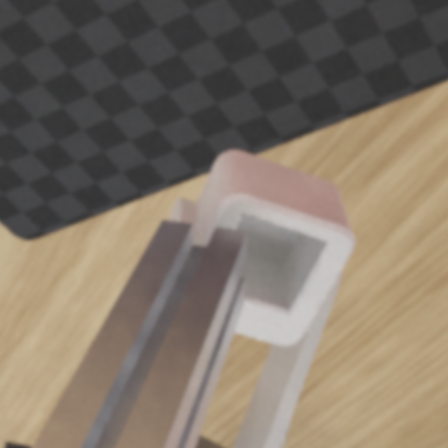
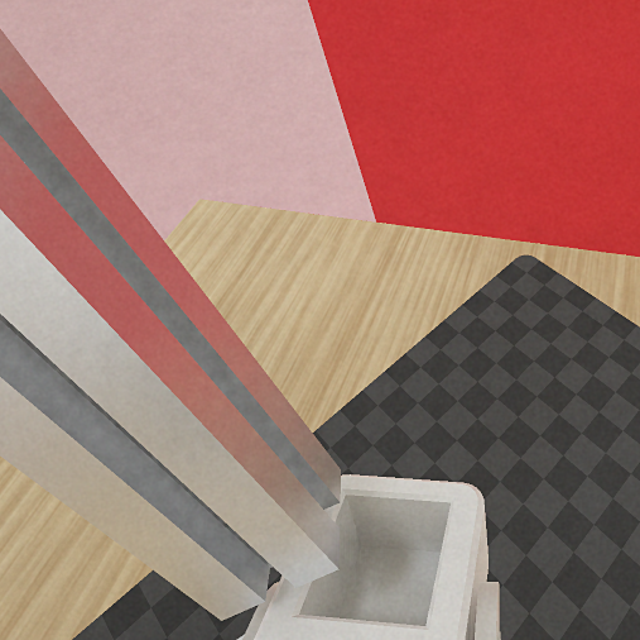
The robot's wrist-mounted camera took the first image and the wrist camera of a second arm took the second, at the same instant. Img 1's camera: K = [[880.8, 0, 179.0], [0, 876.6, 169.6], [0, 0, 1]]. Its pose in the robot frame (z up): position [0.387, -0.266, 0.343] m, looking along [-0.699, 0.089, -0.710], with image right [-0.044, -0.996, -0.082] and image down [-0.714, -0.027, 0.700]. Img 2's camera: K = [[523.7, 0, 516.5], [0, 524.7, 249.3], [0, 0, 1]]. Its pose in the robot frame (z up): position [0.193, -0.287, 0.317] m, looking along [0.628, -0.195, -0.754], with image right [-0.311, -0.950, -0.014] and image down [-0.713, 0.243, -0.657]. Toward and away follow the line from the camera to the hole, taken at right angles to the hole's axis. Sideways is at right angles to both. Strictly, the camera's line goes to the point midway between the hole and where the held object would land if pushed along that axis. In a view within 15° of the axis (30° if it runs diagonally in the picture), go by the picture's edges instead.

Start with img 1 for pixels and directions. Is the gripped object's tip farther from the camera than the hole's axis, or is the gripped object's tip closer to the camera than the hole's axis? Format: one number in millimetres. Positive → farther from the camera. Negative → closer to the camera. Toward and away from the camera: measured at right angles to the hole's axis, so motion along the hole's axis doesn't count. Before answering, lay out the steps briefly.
Img 1: tip at [203, 262], hole at [267, 265]
Img 2: tip at [287, 537], hole at [380, 551]
Let g be the gap along the axis, d the offset away from img 1's camera, and s the offset to the right in img 1
s ≈ -15.0 mm
In img 1 it looks -2.9 mm out along the axis: 0.58 g + 0.82 d + 0.05 s = -2.9
In img 2 it looks 8.7 mm out along the axis: 0.51 g - 0.86 d - 0.06 s = 8.7
Solving: g = 5.0 mm, d = -6.1 mm
So: -6.1
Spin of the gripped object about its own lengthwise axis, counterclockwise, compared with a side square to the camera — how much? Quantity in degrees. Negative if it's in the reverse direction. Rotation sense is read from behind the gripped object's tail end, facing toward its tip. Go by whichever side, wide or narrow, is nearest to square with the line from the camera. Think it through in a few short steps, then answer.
Across its tip, its midline runs from [162, 256] to [245, 268]
Square to the camera, that would run from [164, 244] to [242, 279]
So it's rolled about 19° counterclockwise
So: 19
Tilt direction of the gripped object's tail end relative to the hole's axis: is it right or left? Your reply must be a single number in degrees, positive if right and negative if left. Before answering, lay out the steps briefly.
Tip at [203, 262]
50 mm back along its center line: [141, 401]
If it were straight, that would be at [210, 416]
The difference has a component of 66.6 px left
At about 5.43 px/mm, that's 66.6 / 5.43 = 12.3 mm
Its tail end leans asin(12.3 / 50) = 14° that way, so its tip points right
So: -14
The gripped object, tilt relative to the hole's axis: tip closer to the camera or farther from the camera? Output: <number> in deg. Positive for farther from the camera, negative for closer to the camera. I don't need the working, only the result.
4
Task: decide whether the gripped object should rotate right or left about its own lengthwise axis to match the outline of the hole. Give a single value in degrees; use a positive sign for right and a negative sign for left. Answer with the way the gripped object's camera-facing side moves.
21
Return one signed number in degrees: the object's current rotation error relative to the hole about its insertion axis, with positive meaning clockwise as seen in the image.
-21
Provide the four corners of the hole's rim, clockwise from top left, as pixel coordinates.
[243, 215], [328, 243], [290, 312], [208, 287]
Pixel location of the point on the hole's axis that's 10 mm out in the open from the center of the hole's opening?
[271, 290]
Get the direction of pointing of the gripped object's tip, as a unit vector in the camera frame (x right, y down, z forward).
[0.25, -0.42, 0.87]
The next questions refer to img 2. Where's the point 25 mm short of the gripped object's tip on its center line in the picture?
[206, 456]
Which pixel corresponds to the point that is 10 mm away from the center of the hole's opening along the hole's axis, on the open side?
[372, 520]
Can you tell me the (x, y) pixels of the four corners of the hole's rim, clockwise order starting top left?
[344, 492], [450, 500], [425, 624], [297, 612]
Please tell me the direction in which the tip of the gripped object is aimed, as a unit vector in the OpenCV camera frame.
[0.27, 0.80, 0.54]
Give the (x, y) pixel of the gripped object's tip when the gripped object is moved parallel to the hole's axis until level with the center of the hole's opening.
[293, 552]
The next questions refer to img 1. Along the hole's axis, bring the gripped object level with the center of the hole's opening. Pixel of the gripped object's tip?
[203, 250]
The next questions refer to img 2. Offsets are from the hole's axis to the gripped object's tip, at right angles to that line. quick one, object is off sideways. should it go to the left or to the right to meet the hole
to the right
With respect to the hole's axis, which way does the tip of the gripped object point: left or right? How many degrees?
13° right
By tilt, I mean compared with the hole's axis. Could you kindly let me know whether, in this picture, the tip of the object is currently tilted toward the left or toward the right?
The tip is tilted toward the right.
